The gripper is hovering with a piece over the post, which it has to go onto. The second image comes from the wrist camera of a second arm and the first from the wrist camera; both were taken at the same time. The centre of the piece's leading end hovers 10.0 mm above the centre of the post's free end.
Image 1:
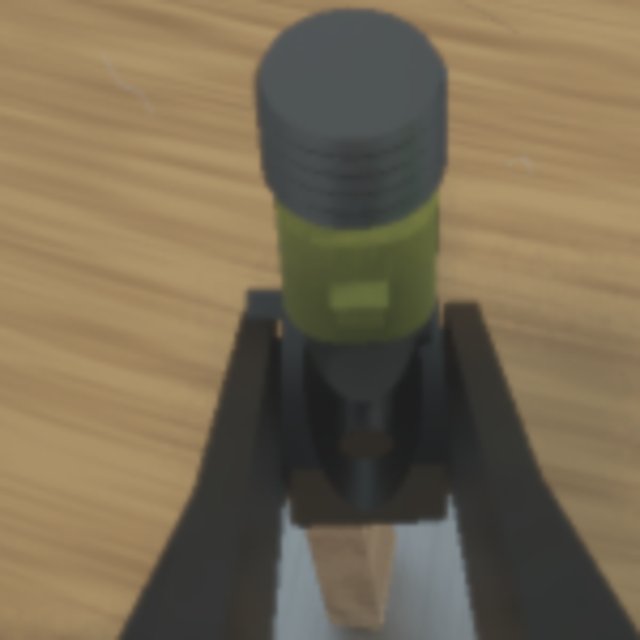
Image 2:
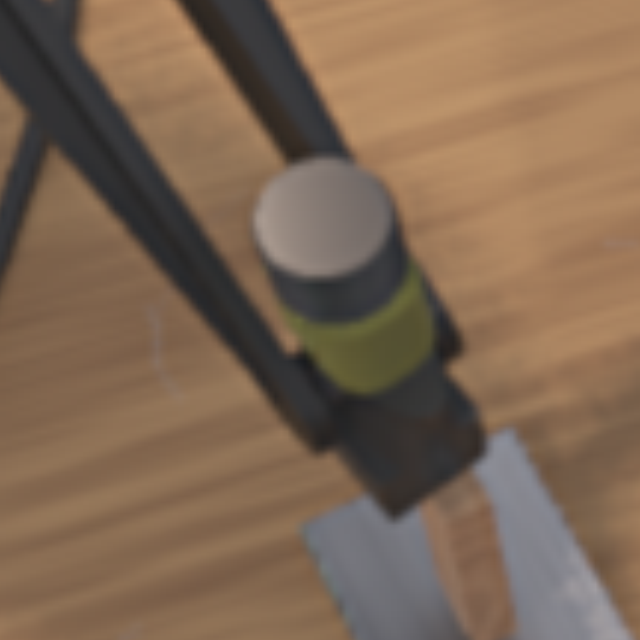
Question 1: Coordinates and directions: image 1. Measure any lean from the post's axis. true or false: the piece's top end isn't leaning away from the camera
false
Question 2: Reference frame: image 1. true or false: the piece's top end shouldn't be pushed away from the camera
true
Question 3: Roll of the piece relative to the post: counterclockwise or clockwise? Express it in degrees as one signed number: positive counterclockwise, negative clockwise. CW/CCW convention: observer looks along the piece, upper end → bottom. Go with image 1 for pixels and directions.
+11
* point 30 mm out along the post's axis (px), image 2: [417, 348]
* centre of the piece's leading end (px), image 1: [365, 435]
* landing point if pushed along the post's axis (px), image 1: [372, 480]
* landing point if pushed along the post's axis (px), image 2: [403, 468]
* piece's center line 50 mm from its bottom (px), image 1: [351, 85]
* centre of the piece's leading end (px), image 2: [392, 428]
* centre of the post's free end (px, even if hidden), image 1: [336, 445]
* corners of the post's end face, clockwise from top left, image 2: [403, 448], [450, 427], [492, 502], [445, 524]
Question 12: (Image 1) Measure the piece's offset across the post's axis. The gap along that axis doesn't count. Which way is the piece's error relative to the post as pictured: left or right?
Right
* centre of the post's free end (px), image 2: [447, 475]
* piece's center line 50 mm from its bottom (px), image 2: [325, 224]
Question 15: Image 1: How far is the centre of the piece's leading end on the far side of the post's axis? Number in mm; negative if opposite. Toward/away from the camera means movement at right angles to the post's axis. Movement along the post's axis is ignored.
-4.9
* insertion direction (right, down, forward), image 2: [0.07, 0.57, 0.82]
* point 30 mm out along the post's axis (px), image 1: [306, 293]
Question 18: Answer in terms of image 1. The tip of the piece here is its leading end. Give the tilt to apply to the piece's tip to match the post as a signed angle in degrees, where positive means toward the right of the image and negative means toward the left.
+4°
